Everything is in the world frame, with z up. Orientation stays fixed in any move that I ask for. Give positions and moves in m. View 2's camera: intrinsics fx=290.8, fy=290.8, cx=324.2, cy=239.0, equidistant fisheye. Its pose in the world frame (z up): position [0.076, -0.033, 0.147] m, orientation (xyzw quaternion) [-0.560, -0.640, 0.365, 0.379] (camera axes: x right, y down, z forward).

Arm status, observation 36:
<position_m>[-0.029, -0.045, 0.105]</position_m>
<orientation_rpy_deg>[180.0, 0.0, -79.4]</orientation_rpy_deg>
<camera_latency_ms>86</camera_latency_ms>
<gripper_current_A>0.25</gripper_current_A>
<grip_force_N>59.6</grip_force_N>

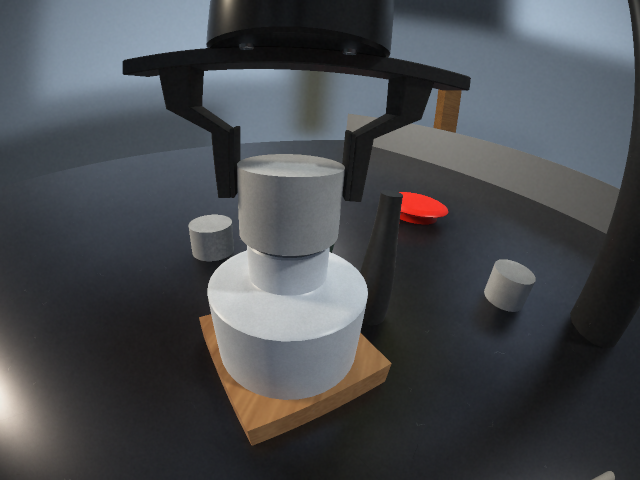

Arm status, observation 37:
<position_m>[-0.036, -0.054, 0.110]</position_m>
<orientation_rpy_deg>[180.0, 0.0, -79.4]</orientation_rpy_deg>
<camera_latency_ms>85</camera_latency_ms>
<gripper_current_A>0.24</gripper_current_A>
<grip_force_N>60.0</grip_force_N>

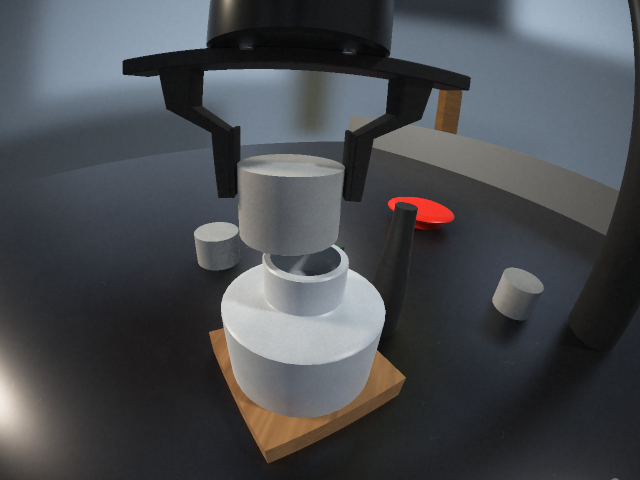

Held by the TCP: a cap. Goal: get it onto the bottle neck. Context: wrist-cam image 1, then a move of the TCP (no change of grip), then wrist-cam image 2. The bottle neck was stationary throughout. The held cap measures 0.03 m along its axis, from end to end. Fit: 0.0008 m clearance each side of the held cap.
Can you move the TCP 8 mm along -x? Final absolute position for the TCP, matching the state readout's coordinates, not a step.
[-0.044, -0.054, 0.110]
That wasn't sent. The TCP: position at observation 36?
[-0.029, -0.045, 0.105]
